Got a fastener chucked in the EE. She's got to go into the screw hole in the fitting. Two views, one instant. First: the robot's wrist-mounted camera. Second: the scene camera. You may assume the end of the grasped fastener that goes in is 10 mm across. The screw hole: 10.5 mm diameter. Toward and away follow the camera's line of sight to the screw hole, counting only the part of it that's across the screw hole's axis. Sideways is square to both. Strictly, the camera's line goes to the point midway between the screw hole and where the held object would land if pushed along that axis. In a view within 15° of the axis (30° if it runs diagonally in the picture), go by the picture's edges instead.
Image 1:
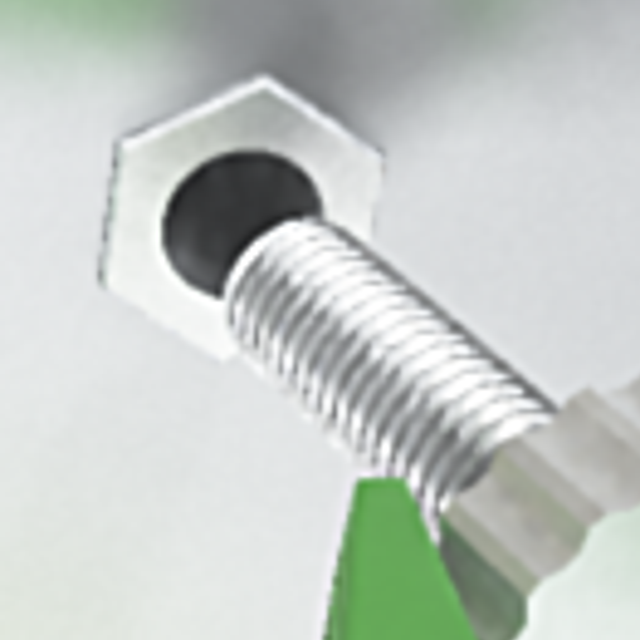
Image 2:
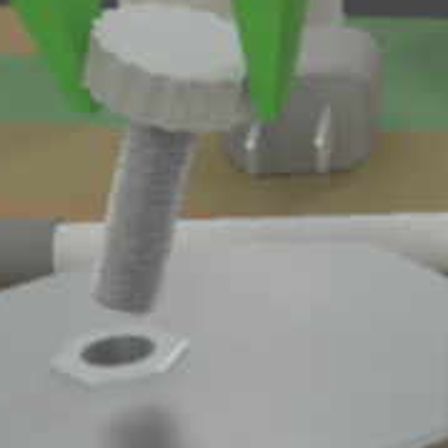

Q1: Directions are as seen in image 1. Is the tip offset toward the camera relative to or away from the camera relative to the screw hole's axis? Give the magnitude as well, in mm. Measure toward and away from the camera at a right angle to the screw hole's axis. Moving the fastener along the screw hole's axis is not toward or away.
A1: away, 1 mm
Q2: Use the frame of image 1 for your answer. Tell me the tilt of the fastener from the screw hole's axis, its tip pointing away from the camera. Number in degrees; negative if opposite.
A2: -9
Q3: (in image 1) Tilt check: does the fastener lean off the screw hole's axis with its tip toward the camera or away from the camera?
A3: toward
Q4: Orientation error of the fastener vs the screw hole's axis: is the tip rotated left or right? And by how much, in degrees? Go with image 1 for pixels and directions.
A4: left, 15°
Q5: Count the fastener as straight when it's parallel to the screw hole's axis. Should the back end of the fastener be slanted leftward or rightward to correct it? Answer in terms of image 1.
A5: It should be slanted leftward.
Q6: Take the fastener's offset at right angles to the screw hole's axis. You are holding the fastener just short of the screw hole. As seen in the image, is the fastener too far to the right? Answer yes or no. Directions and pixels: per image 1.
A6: Yes
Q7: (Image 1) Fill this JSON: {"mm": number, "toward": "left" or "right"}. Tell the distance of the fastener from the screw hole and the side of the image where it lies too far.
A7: {"mm": 1, "toward": "right"}
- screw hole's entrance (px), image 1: (242, 226)
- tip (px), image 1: (291, 290)
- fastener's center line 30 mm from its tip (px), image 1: (563, 537)
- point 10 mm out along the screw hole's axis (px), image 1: (269, 292)
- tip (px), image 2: (122, 301)
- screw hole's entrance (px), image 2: (118, 350)
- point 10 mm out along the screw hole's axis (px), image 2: (111, 287)
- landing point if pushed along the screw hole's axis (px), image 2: (128, 353)
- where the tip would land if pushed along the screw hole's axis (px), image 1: (269, 236)
